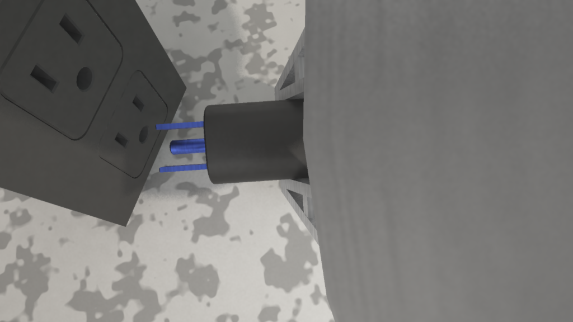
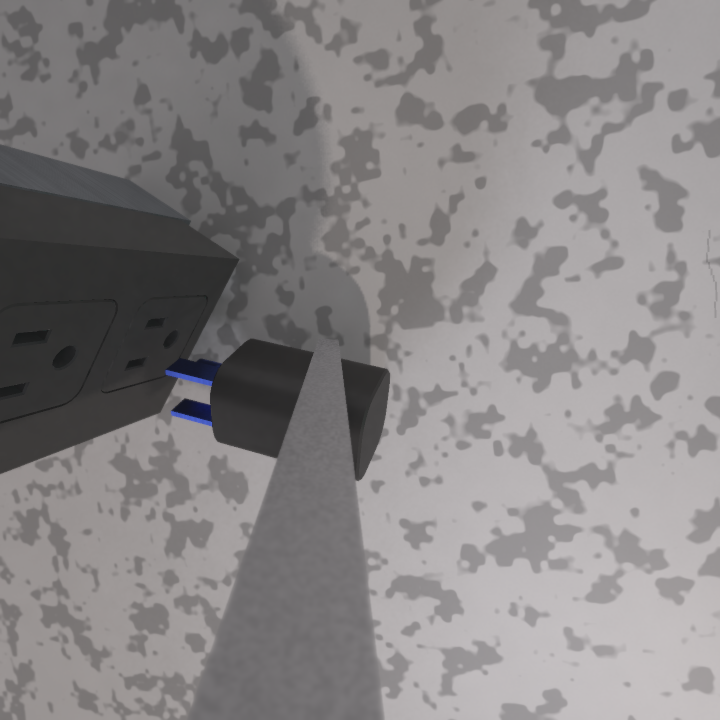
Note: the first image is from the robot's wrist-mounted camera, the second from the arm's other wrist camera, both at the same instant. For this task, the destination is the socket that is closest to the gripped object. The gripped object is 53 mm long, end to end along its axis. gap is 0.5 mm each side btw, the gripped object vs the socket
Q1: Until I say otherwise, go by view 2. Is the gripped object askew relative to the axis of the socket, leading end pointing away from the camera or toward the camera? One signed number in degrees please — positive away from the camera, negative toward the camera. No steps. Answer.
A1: 10
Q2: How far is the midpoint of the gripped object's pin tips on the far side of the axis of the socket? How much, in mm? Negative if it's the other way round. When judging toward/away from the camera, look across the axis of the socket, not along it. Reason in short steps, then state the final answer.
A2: View 2: leading end at (185, 376), socket at (158, 341)
View 1: leading end at (165, 148), socket at (137, 128)
Let g be the gap along the axis, d the offset away from view 2's camera, and s the offset downward in view 2
s ≈ 3.4 mm
In view 2 it looks 11.0 mm out along the axis: 0.9 g + 0.44 d - 0.01 s = 11.0
In view 1 it looks 3.5 mm across the axis (down is positive): 0.66 d + 0.75 s = 3.5
Solving: g = 11.6 mm, d = 1.4 mm
Answer: 1.4
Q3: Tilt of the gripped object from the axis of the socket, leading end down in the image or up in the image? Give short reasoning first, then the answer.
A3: Leading end at (185, 376)
50 mm back along its center line: (363, 421)
If it were straight, that would be at (337, 485)
The difference has a component of 65.6 px up in the image
At about 4.02 px/mm, that's 65.6 / 4.02 = 16.3 mm
Its tail end leans asin(16.3 / 50) = 19° that way, so its leading end points down in the image
Answer: down
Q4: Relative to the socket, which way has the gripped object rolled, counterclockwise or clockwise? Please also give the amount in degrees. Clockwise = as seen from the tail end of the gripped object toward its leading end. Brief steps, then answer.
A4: Across its leading end, its midline runs from (183, 354) to (188, 398)
Matched to the socket, that would run from (188, 351) to (182, 401)
So it's rolled about 20° counterclockwise
Answer: counterclockwise, 20 deg
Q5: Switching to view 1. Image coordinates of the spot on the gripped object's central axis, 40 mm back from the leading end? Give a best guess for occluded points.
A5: (292, 139)
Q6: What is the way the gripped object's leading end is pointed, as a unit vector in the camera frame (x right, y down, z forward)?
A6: [-1.00, 0.07, 0.01]
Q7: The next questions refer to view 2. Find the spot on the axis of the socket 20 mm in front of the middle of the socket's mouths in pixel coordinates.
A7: (216, 382)
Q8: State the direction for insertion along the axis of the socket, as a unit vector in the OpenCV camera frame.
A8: [-0.82, -0.55, 0.14]
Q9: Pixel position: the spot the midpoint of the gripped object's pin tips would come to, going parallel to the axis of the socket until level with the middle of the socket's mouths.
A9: (152, 353)
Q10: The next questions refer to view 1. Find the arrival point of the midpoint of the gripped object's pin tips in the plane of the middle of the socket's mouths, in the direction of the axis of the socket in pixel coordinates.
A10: (132, 137)
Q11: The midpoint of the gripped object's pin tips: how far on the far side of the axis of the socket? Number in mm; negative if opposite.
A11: -1.1
